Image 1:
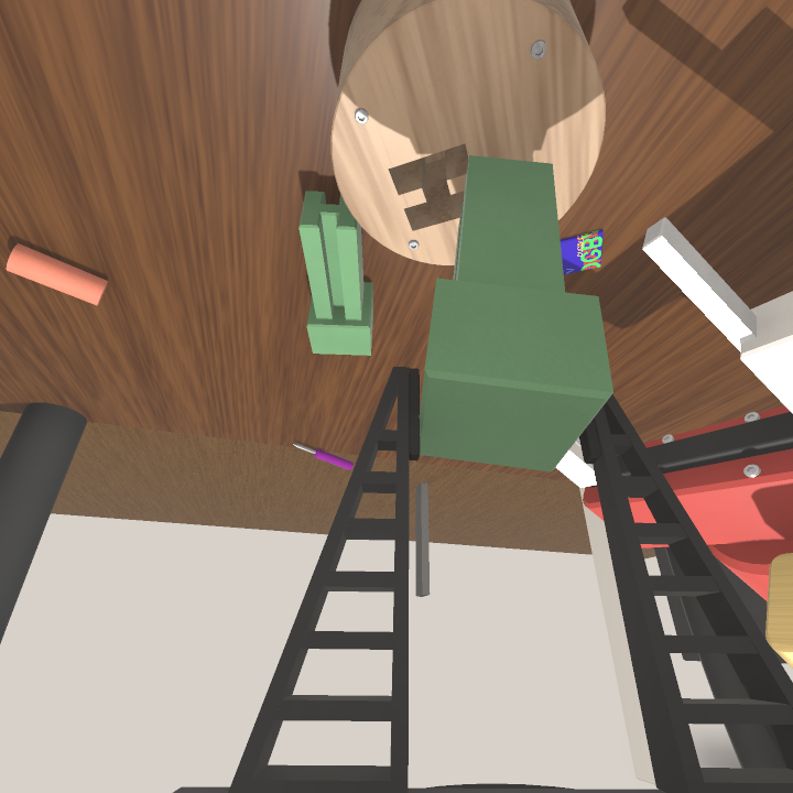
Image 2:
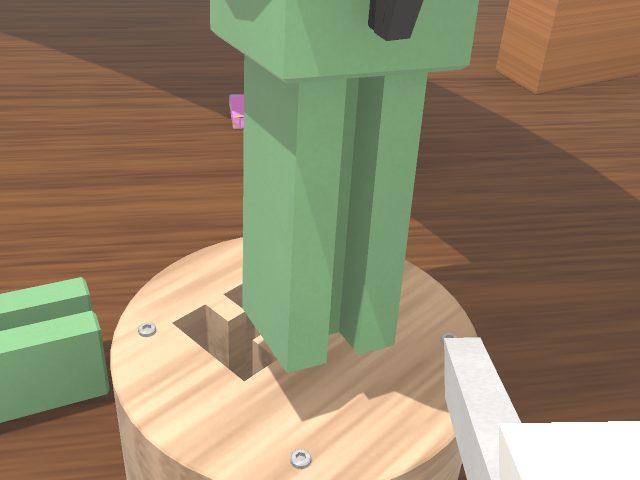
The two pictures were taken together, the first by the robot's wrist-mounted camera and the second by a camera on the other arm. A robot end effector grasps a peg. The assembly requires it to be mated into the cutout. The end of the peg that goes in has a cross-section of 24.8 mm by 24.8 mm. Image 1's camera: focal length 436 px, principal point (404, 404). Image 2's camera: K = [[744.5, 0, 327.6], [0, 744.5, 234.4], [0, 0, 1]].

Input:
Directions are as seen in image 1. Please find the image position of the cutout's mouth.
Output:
(436, 191)
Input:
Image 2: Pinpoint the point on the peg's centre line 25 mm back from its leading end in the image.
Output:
(322, 227)
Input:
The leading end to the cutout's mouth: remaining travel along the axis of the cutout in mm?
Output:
13 mm
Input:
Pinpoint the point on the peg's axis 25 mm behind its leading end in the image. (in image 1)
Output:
(501, 245)
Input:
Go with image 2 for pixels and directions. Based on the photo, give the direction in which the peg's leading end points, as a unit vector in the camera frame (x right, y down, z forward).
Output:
[-0.06, 0.89, 0.46]
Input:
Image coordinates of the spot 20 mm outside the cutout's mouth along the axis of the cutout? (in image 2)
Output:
(249, 259)
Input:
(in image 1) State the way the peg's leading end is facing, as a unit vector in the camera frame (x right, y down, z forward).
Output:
[0.13, -0.84, 0.53]
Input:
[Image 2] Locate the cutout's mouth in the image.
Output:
(249, 325)
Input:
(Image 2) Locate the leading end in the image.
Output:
(316, 329)
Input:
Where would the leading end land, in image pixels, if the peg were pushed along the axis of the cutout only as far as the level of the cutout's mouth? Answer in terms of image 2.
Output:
(313, 371)
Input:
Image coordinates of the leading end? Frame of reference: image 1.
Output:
(501, 196)
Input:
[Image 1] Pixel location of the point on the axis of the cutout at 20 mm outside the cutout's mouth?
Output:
(437, 229)
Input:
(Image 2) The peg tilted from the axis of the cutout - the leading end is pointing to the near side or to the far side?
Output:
Near side
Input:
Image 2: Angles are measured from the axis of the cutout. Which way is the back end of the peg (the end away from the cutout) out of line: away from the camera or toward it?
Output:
Away from the camera
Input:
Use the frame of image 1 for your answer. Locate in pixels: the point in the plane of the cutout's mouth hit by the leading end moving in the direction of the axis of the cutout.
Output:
(497, 172)
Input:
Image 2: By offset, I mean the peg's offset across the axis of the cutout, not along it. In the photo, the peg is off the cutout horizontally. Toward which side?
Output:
The right side
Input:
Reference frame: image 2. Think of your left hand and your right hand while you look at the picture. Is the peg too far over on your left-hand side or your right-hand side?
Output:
It's too far over on the right-hand side.
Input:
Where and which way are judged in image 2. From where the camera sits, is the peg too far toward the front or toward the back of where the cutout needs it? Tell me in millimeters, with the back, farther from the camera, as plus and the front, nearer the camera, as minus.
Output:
-15 mm
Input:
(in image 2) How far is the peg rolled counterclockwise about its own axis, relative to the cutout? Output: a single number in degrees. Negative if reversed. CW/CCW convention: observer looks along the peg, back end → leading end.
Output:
-20.6
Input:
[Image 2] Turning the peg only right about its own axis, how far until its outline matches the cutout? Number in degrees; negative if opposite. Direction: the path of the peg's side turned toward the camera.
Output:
20.6
